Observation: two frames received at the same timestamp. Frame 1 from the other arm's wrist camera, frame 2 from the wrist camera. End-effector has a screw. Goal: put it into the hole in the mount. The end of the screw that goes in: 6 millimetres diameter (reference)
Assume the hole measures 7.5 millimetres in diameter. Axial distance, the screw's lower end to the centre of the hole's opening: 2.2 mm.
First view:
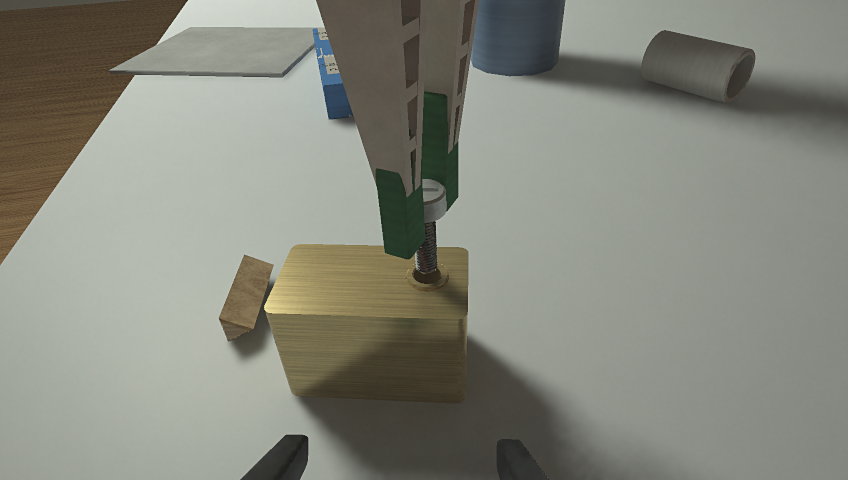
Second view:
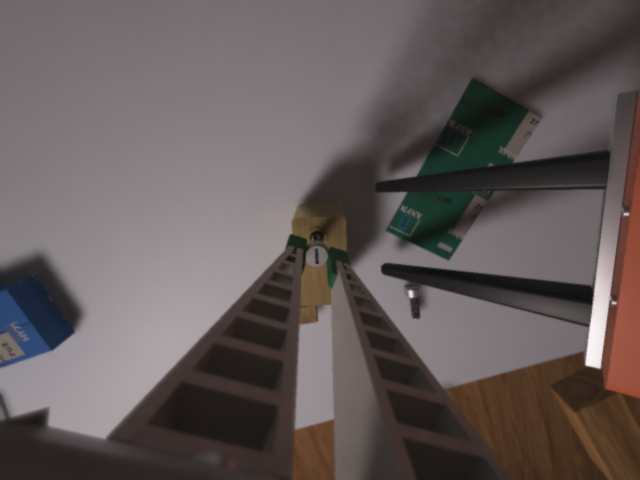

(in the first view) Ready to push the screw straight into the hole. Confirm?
Yes. It's lined up and straight, so guide it straight in.
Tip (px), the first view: [426, 266]
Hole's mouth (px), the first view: [427, 273]
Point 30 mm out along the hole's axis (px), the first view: [423, 178]
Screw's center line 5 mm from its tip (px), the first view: [425, 252]
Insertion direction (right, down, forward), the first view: [0.04, 0.79, 0.61]
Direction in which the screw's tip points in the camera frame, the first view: [0.04, 0.78, 0.62]
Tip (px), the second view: [316, 239]
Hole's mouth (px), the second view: [317, 237]
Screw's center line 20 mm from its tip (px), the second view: [316, 252]
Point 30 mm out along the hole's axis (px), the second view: [316, 258]
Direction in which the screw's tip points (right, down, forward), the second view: [-0.01, -0.32, 0.95]
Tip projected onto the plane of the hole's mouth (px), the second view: [316, 238]
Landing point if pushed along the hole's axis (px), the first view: [426, 273]
